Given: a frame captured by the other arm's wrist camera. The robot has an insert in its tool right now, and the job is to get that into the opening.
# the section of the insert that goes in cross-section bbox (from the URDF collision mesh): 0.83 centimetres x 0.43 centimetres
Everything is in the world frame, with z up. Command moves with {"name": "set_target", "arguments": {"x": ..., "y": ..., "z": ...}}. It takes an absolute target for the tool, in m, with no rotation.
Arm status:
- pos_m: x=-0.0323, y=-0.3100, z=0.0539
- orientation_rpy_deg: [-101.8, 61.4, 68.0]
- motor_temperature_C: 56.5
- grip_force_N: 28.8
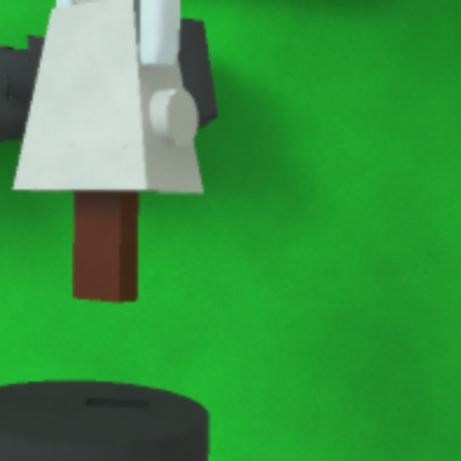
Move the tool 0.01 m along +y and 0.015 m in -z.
{"name": "set_target", "arguments": {"x": -0.0323, "y": -0.3000, "z": 0.0389}}
